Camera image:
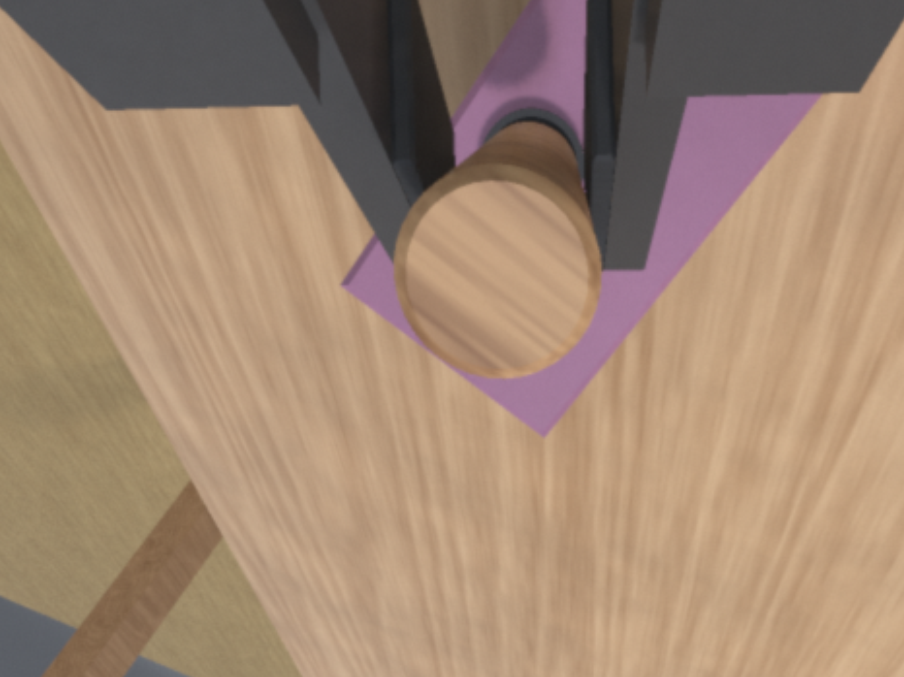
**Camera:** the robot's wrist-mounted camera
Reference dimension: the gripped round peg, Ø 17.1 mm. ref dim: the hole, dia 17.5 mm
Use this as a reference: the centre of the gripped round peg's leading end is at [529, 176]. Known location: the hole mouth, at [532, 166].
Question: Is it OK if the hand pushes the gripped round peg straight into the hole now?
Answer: Yes. It's lined up and straight, so guide it straight in.

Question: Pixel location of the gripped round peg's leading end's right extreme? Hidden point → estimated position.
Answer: [571, 176]

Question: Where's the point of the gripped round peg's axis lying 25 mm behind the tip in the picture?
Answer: [524, 190]

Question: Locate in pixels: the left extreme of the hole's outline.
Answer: [486, 166]

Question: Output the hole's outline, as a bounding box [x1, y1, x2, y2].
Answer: [486, 116, 577, 215]

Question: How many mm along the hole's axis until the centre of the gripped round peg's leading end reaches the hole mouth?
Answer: Hard to tell when looking along the axis: probably 9 to 30 mm. A look from the side would help.

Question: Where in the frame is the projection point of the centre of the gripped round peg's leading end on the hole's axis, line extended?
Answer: [529, 176]

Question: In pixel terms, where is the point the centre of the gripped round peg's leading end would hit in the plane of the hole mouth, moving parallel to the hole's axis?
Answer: [532, 167]
